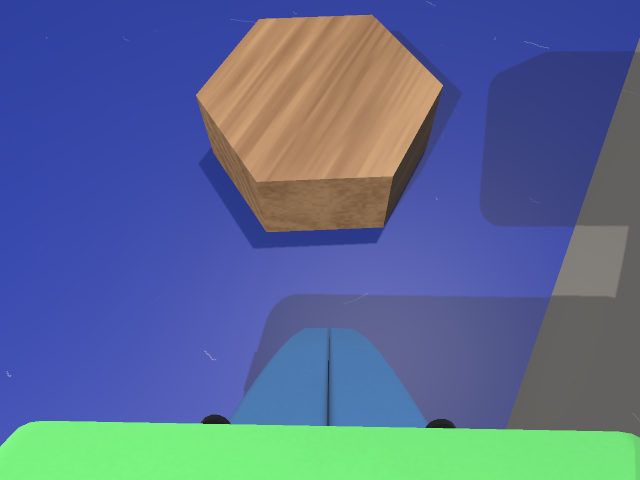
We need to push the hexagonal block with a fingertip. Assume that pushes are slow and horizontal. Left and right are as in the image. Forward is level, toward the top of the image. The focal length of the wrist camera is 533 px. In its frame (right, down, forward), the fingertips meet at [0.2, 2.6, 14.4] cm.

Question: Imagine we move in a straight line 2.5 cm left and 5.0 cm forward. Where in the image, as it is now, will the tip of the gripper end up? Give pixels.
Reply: [248, 183]

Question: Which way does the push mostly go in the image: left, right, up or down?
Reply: up

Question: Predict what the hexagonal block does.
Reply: It slides, and turns clockwise by about 10° (seen from above).
